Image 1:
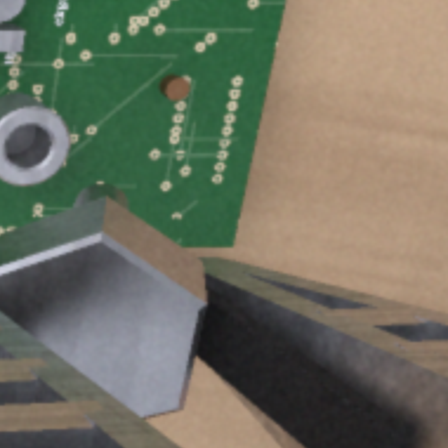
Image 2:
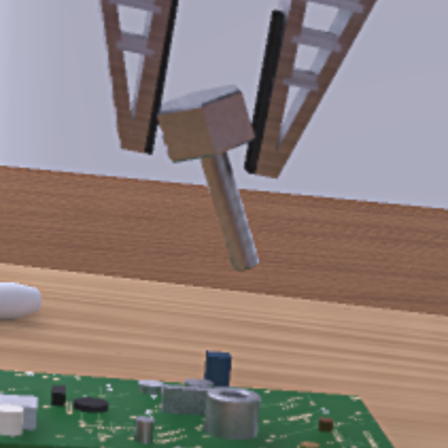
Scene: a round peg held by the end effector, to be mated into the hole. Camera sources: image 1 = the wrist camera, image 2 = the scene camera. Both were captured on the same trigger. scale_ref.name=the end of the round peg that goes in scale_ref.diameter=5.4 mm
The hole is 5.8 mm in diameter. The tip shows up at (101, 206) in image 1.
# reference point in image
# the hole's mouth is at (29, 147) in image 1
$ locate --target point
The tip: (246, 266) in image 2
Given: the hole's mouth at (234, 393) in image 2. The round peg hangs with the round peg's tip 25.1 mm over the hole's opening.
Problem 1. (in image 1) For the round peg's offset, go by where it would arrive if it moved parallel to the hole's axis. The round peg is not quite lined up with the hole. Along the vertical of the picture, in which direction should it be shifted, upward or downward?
Downward
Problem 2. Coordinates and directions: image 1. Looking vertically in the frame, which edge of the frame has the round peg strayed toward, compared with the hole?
The top edge
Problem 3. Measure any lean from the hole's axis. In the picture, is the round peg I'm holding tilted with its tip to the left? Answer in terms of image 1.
No
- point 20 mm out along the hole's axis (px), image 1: (83, 197)
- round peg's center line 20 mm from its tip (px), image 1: (91, 278)
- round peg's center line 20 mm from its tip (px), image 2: (216, 166)
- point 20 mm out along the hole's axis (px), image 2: (243, 293)
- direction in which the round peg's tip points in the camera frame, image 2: [0.23, 0.89, 0.39]
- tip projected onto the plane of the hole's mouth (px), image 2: (234, 392)
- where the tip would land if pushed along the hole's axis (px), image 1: (30, 142)
